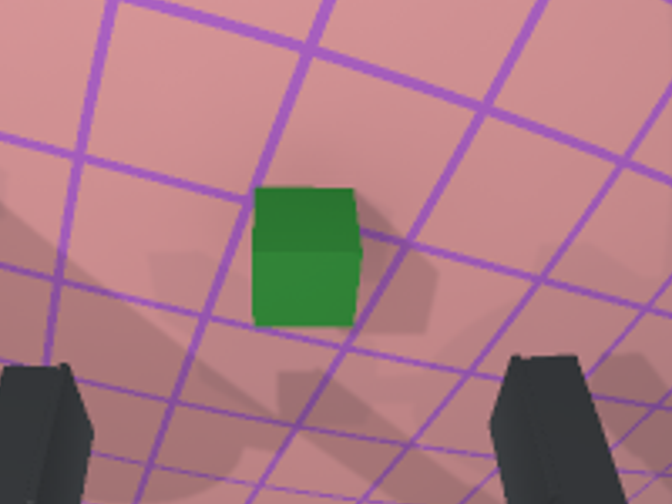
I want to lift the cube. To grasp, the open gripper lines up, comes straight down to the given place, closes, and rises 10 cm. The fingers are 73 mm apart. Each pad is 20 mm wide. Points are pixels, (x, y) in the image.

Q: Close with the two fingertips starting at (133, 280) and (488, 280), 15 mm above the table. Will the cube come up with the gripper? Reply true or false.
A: true
